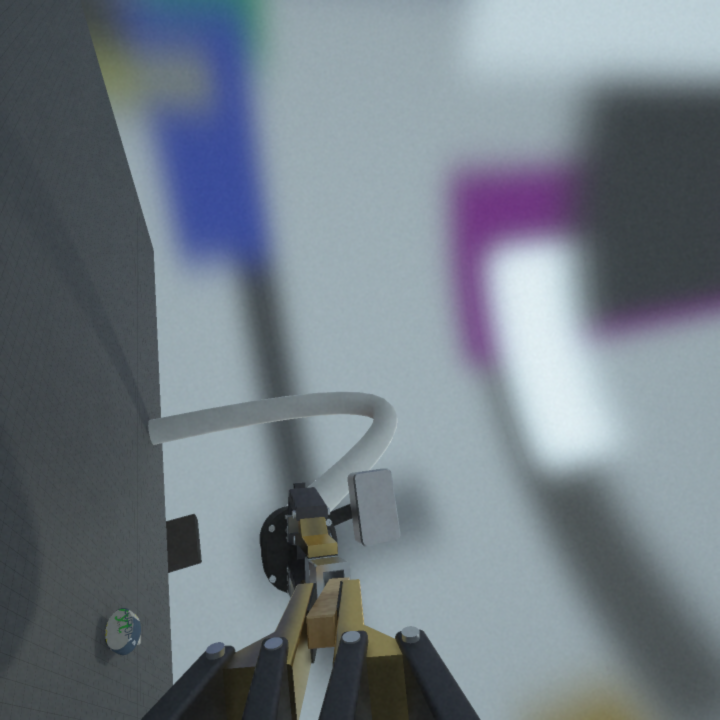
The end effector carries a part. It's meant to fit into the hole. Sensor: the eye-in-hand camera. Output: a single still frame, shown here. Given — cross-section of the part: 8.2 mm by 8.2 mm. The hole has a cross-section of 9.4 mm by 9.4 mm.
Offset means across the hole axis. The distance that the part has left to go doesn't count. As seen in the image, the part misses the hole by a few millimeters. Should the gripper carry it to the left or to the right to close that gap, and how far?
To the right, 3.0 mm
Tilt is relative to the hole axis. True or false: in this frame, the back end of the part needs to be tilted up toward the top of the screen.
True
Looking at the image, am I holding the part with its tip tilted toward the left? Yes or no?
No
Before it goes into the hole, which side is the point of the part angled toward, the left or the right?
It's angled toward the right.
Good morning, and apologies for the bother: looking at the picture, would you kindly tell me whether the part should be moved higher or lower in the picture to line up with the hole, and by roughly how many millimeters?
Lower, by 1.8 mm
